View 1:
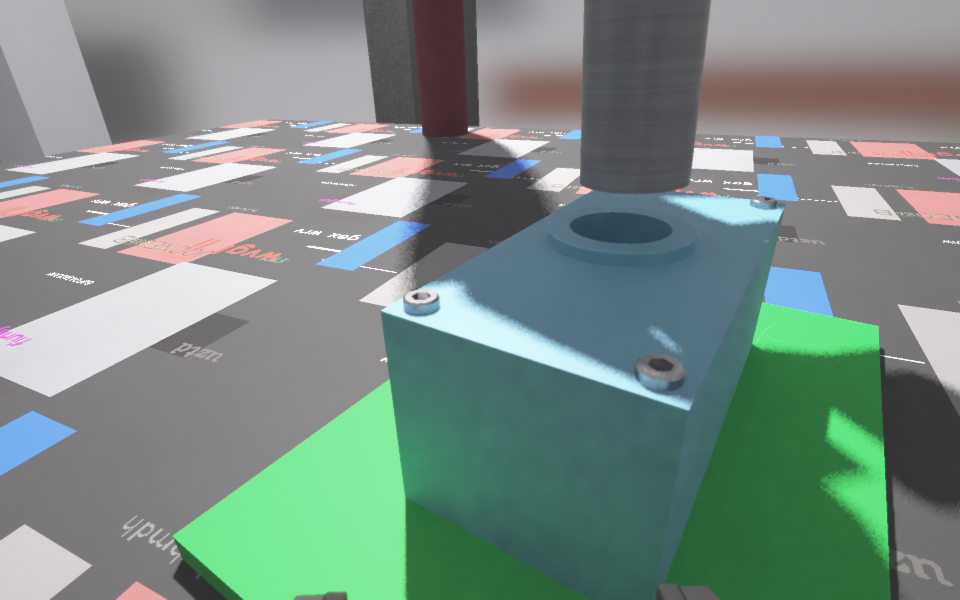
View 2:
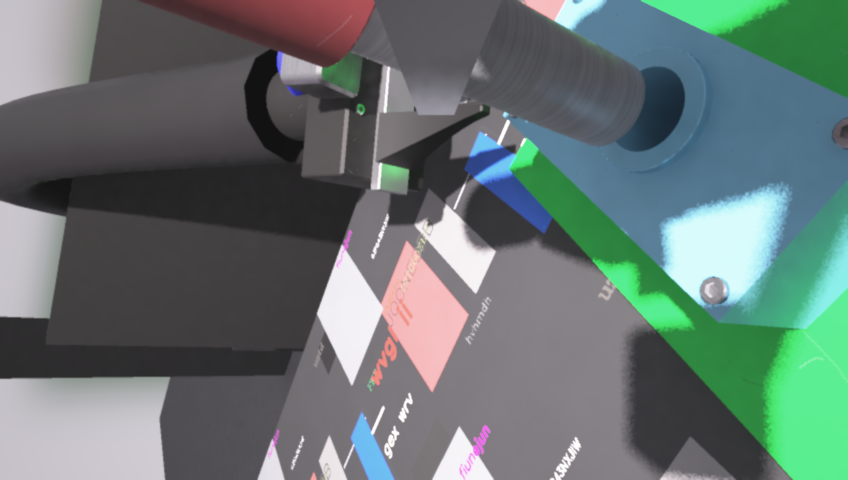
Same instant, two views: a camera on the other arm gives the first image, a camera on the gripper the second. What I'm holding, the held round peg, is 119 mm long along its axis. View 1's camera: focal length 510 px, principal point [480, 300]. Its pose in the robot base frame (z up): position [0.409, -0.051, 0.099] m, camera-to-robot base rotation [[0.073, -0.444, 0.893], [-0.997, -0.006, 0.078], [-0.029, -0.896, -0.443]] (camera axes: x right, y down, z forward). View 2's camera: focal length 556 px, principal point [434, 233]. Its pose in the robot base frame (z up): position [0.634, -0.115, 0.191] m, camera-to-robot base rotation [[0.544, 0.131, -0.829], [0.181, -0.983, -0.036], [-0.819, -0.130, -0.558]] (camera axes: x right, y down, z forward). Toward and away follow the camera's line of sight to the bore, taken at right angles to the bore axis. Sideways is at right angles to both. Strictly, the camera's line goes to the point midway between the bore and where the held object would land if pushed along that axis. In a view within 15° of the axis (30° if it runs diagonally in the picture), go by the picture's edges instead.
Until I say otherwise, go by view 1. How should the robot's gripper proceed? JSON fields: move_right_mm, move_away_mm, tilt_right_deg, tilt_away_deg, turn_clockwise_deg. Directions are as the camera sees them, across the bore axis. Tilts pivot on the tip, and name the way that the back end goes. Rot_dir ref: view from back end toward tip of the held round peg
{"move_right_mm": -2.1, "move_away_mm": 3.2, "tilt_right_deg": 2, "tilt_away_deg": 0, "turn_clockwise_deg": 0}
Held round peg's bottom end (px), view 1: [633, 181]
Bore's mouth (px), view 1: [619, 226]
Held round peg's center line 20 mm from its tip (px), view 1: [639, 86]
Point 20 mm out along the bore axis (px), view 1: [628, 142]
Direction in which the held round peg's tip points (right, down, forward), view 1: [0.06, 0.90, 0.43]
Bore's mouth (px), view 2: [644, 109]
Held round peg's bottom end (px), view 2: [606, 103]
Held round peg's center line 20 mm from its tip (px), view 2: [557, 80]
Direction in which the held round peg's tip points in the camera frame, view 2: [0.80, 0.16, 0.57]
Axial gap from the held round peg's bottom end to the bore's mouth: 12.0 mm
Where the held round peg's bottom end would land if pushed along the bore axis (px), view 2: [633, 114]
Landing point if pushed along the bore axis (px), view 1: [628, 231]
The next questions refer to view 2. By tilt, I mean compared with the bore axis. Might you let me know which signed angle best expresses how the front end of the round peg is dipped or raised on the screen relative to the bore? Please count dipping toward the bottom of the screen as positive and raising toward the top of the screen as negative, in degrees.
+2°
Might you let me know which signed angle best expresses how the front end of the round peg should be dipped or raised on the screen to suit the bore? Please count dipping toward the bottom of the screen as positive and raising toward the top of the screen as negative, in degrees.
-2°
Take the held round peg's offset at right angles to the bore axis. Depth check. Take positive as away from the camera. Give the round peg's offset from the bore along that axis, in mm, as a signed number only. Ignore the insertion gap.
+2.9
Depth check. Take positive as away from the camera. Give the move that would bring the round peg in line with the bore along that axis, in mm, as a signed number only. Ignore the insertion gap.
-2.9
